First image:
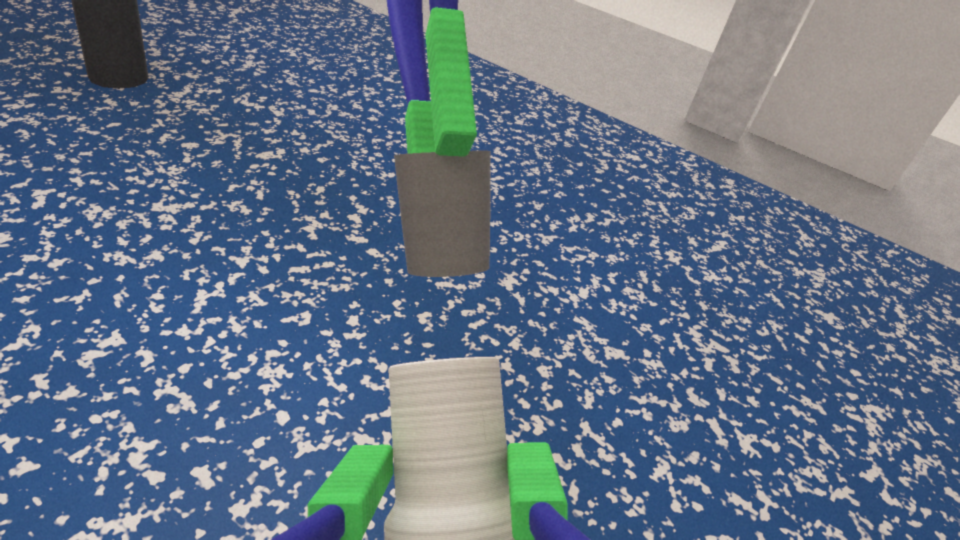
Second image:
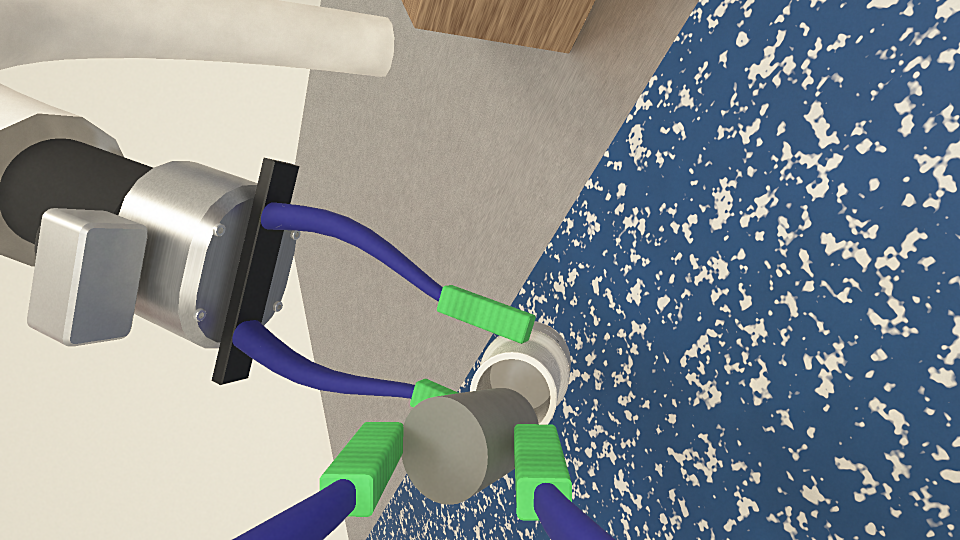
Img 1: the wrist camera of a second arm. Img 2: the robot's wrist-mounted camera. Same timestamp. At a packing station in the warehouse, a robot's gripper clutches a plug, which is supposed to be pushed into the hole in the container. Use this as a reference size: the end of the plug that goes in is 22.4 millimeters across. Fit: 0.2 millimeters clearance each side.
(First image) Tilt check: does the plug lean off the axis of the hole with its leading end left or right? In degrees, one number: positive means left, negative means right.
1.1
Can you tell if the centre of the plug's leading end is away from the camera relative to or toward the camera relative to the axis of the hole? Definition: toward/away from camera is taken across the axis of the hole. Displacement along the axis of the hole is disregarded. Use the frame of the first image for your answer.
Away
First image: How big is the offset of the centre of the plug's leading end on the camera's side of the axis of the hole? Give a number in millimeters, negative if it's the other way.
-1.0
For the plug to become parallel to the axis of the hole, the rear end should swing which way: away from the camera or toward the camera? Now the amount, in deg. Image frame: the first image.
Away, 21.5°
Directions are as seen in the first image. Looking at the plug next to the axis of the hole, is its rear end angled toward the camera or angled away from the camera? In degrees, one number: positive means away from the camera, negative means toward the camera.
-21.5
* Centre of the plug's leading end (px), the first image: x=448, y=269
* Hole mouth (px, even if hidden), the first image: x=444, y=362
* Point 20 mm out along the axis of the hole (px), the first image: x=438, y=282
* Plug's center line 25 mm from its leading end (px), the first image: x=443, y=169
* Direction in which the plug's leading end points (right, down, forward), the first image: [0.04, 0.99, 0.17]
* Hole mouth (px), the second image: x=512, y=396
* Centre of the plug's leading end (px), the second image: x=503, y=427
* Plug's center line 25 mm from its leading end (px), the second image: x=452, y=446
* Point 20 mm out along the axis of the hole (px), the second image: x=504, y=412
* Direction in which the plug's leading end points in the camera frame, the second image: [0.51, 0.05, 0.86]
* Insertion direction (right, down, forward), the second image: [0.17, -0.01, 0.99]
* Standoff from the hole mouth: 23.3 mm
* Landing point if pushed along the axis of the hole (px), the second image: x=513, y=406
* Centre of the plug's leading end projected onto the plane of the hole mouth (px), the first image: x=455, y=361
